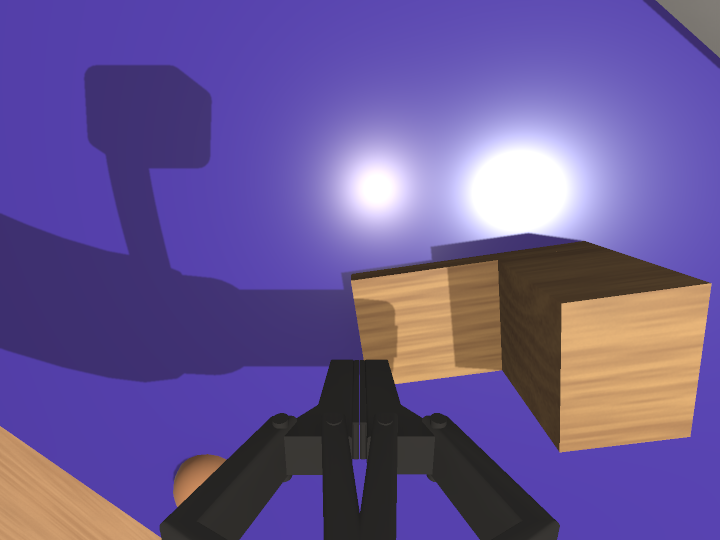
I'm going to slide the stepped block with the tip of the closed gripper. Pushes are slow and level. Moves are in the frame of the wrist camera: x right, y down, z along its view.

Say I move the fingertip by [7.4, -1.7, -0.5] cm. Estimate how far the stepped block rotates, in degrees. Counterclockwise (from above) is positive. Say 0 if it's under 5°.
0

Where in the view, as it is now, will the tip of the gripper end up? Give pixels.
[557, 332]

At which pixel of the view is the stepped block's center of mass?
[540, 329]
